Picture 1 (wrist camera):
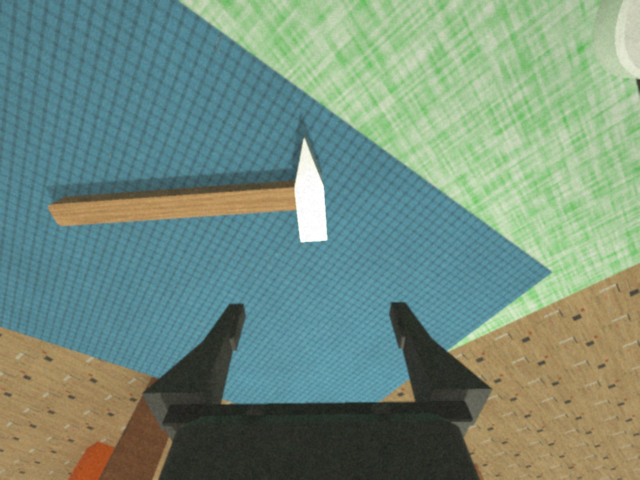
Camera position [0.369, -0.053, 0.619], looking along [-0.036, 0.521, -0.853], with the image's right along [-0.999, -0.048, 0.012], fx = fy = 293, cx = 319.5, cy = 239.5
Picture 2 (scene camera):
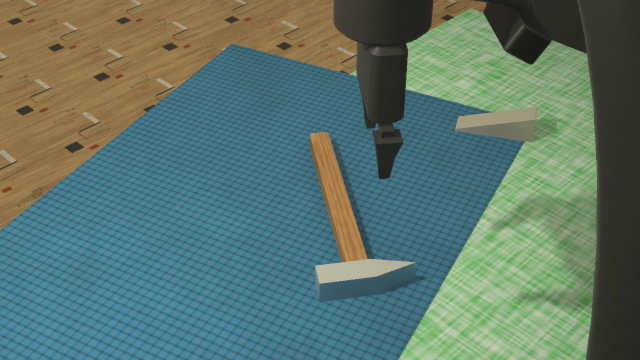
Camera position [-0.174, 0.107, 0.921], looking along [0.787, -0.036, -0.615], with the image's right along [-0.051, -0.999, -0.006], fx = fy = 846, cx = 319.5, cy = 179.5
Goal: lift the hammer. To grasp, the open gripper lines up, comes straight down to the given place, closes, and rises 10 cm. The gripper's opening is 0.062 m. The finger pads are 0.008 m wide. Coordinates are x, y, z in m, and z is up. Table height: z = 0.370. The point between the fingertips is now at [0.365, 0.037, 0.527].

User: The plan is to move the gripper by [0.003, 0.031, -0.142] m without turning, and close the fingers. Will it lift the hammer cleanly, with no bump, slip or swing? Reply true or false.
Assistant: true

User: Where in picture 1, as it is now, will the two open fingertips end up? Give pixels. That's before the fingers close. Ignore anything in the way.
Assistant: [277, 219] and [346, 219]

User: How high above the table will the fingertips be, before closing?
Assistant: 0.015 m

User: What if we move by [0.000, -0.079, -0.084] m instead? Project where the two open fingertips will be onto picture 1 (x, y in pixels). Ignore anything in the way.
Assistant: [265, 87] and [381, 87]

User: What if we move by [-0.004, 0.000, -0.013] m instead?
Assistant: [259, 289] and [392, 288]

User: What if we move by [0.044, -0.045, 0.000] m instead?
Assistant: [105, 209] and [286, 208]

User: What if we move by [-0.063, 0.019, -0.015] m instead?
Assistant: [378, 319] and [498, 317]

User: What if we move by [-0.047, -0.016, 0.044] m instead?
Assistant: [378, 388] and [600, 385]

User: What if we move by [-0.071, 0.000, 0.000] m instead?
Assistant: [409, 313] and [550, 312]

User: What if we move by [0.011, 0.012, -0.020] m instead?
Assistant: [233, 296] and [355, 295]
